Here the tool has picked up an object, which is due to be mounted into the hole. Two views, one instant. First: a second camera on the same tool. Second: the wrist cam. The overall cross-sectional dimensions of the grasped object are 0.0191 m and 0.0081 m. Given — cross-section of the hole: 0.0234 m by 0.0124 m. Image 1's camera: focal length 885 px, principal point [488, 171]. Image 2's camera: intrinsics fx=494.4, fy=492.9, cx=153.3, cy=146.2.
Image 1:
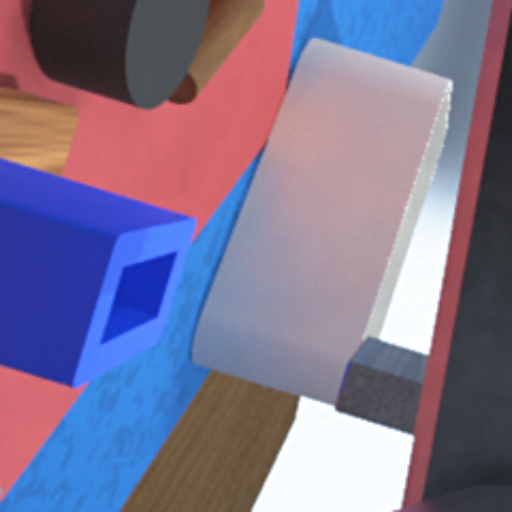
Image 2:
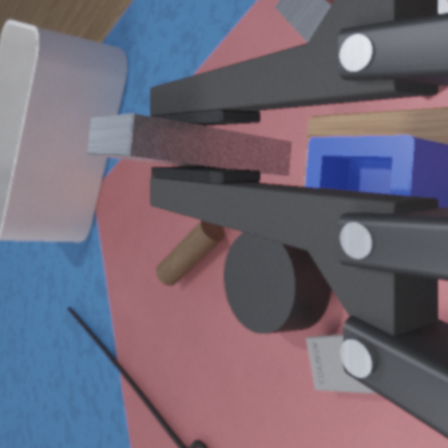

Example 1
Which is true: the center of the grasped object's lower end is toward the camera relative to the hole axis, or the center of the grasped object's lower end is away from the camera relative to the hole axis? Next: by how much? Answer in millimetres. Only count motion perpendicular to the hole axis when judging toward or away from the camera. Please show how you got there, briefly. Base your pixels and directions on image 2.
Image 2: tip at [262, 158], hole at [353, 177]
Image 1: tip at [350, 370], hole at [141, 294]
Let g be the gap along the axis, d the offset away from image 2's camera, and s the offset downward in image 2
s ≈ -1.7 mm
In image 2 it looks 21.2 mm out along the axis: 0.6 g + 0.8 d + 0.01 s = 21.2
In image 1 it looks 34.5 mm out along the axis: 0.95 g + 0.3 d - 0.06 s = 34.5
Solving: g = 36.5 mm, d = -0.8 mm
Final answer: toward, 0.8 mm
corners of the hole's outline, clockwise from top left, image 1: [123, 267], [178, 250], [157, 317], [99, 345]
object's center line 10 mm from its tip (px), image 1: [409, 388]
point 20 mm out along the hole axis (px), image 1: [258, 330]
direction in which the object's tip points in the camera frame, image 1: [-0.96, -0.30, 0.00]
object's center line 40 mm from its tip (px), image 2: [120, 137]
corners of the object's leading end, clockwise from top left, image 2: [238, 142], [293, 141], [290, 176], [235, 172]
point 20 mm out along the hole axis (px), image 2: [305, 170]
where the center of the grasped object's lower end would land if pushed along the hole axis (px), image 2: [356, 171]
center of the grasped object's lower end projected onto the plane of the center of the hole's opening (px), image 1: [137, 304]
